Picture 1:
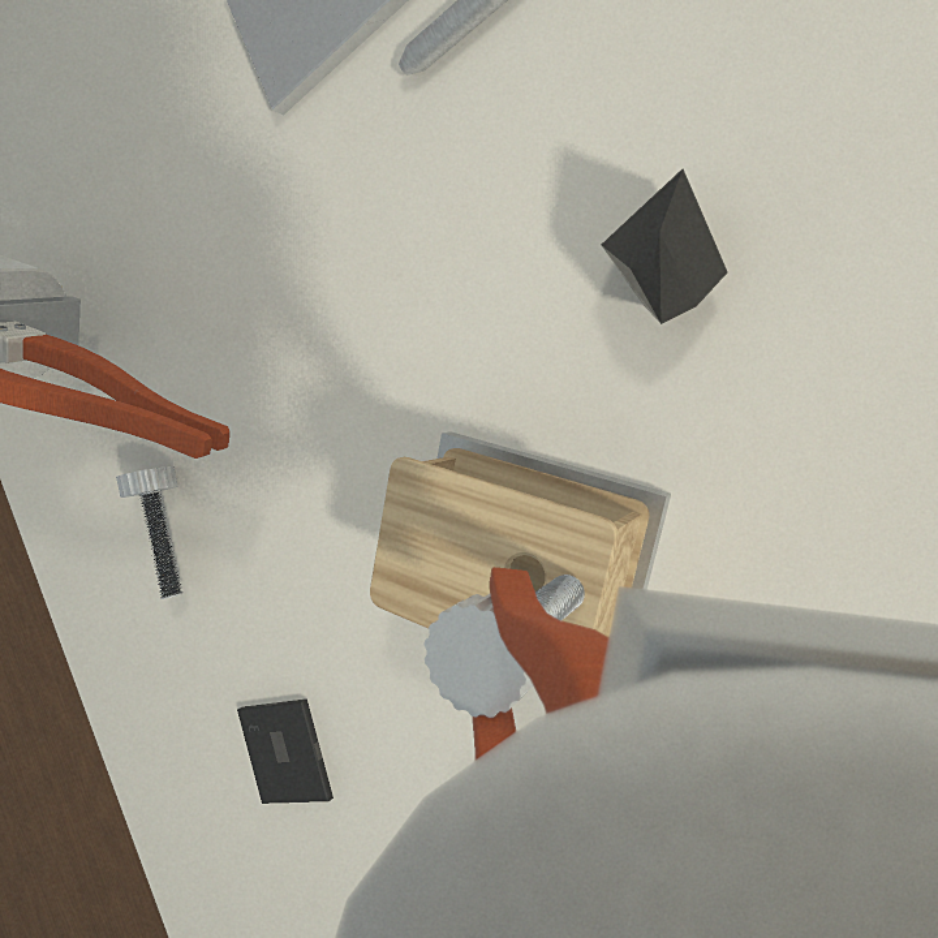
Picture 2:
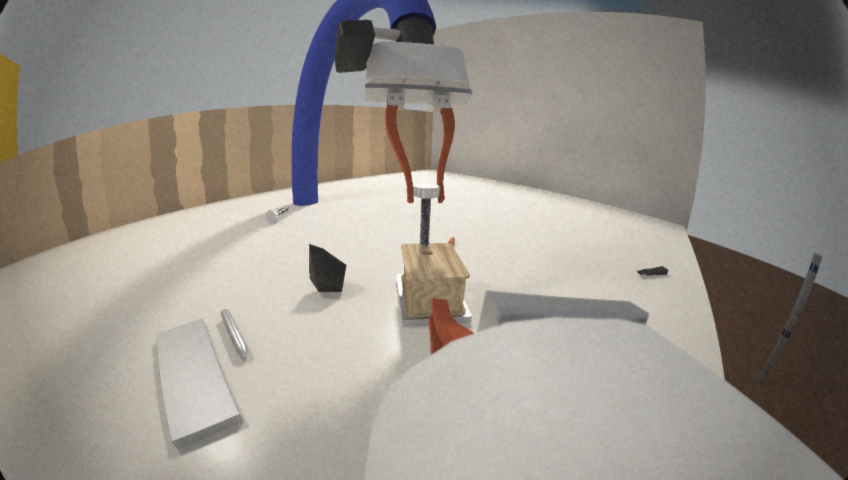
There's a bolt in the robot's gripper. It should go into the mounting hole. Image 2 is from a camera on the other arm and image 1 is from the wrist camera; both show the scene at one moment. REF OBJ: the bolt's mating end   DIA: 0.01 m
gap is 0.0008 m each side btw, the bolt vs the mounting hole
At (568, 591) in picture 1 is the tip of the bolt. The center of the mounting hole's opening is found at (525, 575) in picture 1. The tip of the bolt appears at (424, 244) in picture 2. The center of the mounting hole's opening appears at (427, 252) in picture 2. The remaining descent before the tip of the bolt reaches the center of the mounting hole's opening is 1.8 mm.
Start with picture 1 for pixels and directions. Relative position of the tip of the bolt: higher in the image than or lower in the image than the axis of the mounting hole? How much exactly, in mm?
2.2 mm lower
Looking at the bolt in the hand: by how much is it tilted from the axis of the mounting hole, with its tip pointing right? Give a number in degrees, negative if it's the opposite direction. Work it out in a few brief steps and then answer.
Tip at (568, 591)
50 mm back along its center line: (487, 650)
If it were straight, that would be at (487, 650)
The difference has a component of 0.6 px right
At about 4.24 px/mm, that's 0.6 / 4.24 = 0.1 mm
Its tail end leans asin(0.1 / 50) = 0° that way
=> 0
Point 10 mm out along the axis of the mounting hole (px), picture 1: (510, 584)
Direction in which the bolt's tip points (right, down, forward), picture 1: [0.47, -0.11, 0.88]
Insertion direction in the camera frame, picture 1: [0.47, -0.11, 0.88]
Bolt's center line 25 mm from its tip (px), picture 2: (425, 219)
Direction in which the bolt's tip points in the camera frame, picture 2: [-0.04, 0.93, 0.36]
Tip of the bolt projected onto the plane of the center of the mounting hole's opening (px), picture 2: (424, 246)
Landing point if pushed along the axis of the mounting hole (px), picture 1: (570, 589)
